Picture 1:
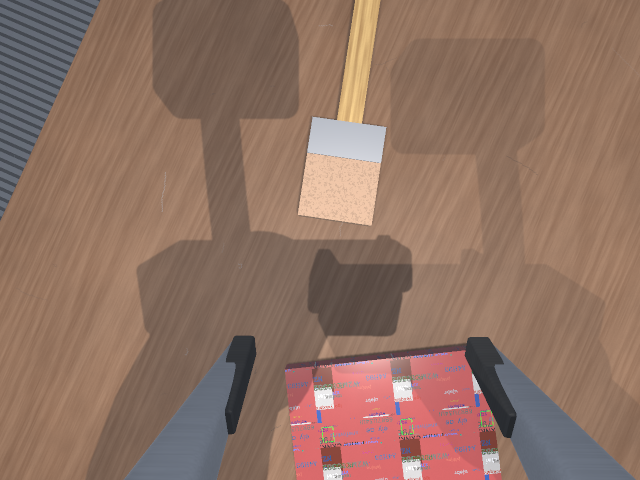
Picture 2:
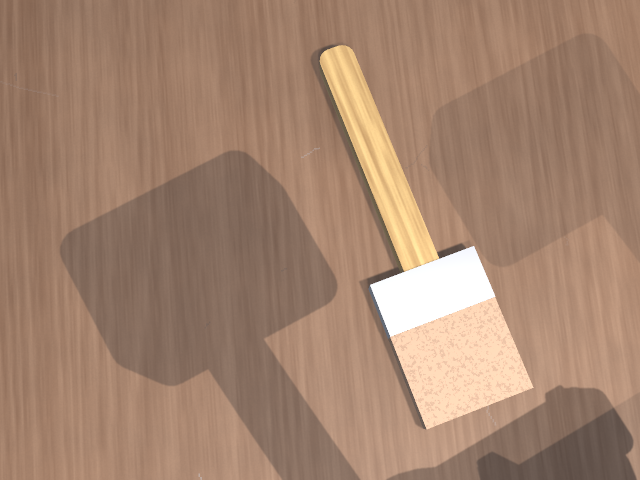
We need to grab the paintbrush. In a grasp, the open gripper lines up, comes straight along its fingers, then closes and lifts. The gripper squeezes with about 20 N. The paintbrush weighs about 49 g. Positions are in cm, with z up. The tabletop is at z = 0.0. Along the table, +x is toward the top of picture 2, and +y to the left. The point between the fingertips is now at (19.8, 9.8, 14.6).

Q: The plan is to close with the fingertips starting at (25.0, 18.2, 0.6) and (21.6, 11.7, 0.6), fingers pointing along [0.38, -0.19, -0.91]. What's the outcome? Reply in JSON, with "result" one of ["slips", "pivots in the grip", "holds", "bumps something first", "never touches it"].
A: {"result": "slips"}
